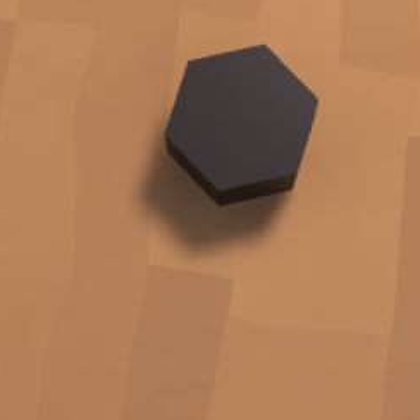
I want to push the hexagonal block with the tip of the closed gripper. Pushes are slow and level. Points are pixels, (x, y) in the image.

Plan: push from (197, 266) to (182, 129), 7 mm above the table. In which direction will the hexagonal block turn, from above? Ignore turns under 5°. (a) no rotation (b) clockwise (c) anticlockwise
b
